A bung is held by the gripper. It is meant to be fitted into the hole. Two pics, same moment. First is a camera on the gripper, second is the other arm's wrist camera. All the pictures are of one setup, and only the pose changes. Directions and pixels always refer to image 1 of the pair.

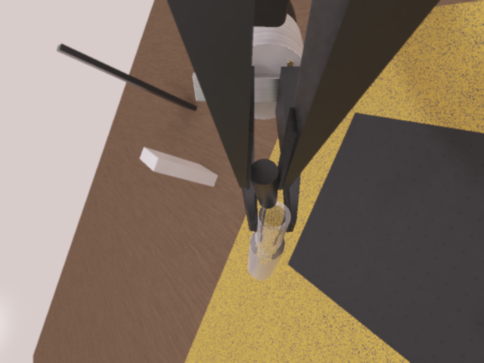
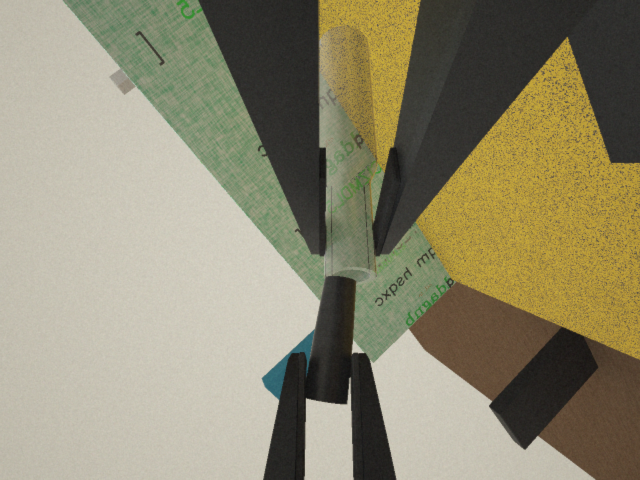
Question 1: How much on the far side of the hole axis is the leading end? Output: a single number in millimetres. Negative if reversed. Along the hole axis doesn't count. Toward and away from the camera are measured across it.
6

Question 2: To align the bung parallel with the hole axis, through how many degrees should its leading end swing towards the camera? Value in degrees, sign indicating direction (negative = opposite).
8

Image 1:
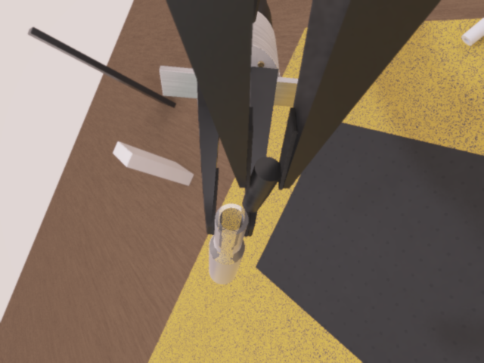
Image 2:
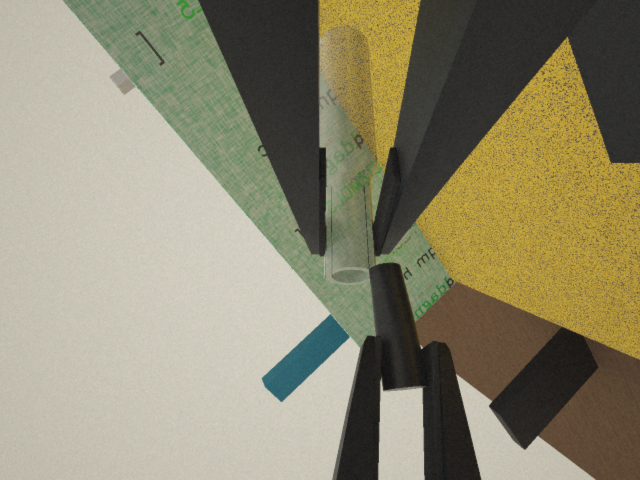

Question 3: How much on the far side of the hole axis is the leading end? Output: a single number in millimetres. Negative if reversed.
10

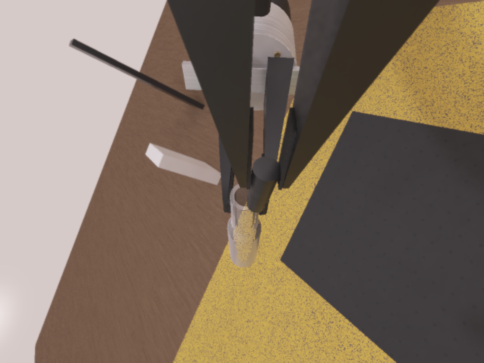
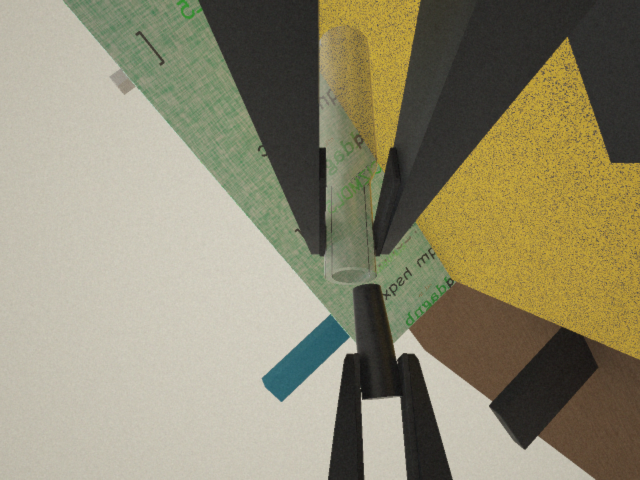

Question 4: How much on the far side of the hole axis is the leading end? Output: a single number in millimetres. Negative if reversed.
-5

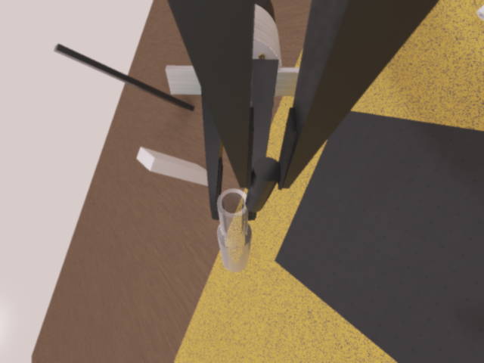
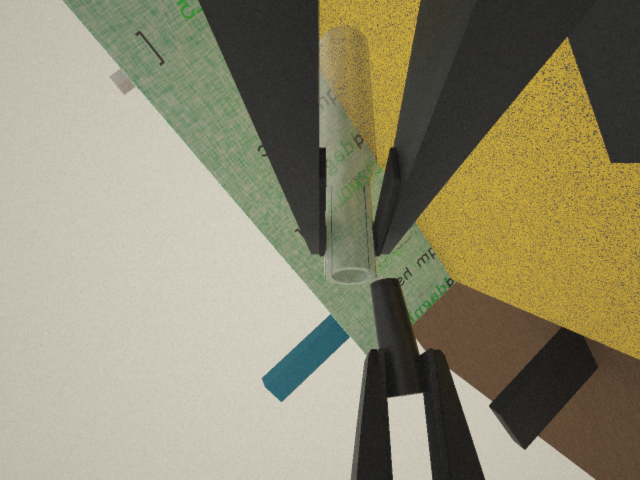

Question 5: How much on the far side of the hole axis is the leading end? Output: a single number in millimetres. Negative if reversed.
-1

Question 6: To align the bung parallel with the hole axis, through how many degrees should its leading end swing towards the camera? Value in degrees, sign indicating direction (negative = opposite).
0

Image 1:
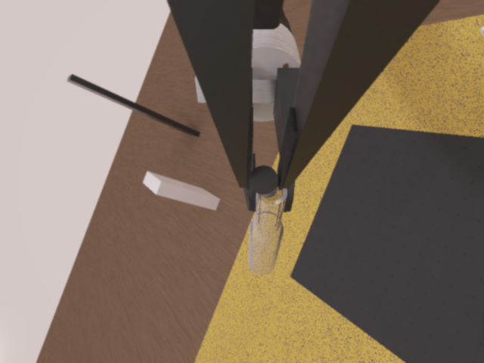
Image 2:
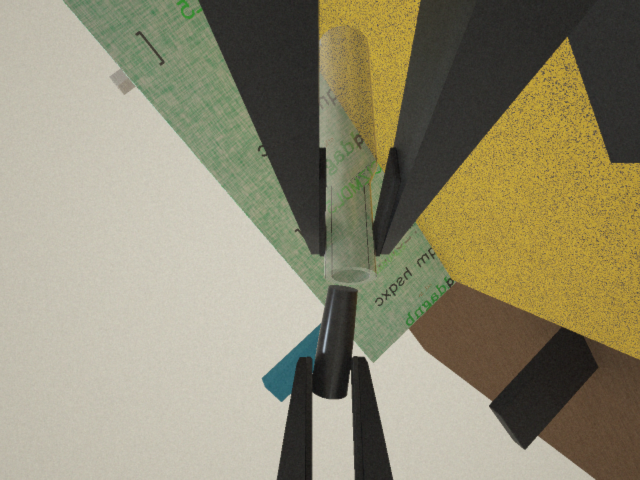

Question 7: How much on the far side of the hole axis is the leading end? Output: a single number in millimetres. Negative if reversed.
-1

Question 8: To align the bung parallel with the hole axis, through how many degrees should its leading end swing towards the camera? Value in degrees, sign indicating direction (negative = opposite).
29

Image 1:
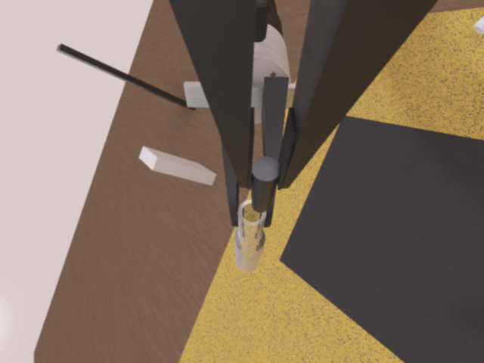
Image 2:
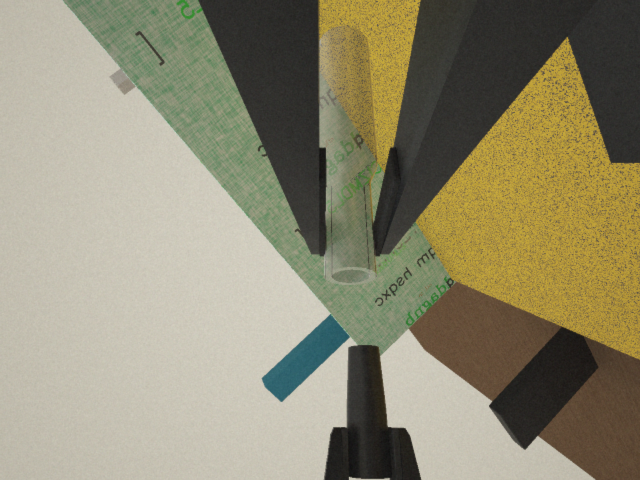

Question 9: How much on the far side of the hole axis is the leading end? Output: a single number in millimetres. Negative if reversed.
-4

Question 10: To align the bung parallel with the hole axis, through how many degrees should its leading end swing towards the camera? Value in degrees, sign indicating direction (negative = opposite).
0
